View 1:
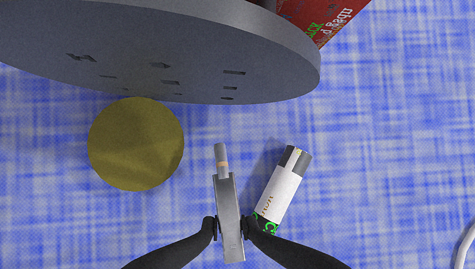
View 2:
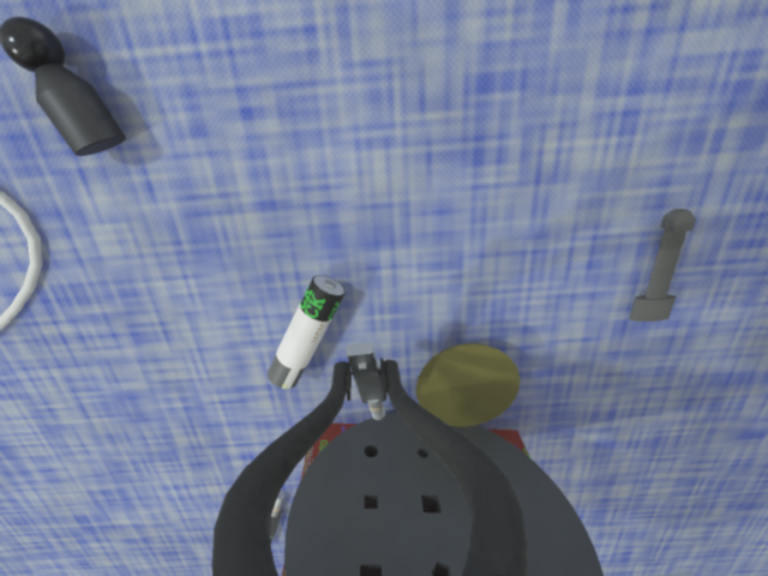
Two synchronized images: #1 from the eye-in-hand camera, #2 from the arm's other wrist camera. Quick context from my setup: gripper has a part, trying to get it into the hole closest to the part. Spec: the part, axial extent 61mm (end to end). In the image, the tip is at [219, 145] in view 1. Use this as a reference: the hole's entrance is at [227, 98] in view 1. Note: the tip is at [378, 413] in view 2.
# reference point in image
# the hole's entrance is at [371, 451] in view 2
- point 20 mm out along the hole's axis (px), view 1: [224, 133]
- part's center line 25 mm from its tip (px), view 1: [225, 188]
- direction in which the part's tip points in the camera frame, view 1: [-0.15, -0.88, 0.44]
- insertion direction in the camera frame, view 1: [0.07, -0.99, 0.08]
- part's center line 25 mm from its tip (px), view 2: [371, 391]
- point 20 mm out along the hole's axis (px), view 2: [373, 423]
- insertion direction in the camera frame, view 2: [-0.06, 0.91, 0.42]
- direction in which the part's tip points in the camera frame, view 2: [0.13, 0.67, 0.73]
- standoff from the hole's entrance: 26.8 mm
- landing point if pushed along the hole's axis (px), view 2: [375, 451]
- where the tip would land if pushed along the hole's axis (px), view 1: [223, 98]
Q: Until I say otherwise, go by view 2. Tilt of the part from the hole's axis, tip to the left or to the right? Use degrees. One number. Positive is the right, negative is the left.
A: 9
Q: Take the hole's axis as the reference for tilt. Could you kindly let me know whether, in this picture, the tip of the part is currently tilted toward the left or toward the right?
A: The tip is tilted toward the right.
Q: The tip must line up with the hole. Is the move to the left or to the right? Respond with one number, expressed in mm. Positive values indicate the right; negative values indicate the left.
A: -2.3
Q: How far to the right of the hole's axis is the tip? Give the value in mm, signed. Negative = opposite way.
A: 2.3
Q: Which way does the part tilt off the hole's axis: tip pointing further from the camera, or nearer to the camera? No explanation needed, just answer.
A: further
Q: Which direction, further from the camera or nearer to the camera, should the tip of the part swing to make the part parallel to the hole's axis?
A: nearer
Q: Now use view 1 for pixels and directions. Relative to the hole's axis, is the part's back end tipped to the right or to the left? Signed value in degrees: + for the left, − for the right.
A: -11
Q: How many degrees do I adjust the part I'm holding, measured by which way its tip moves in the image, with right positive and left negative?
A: 11°
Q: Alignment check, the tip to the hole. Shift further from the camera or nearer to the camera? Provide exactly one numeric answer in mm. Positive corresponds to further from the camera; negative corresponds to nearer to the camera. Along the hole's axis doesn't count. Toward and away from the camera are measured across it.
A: -0.1
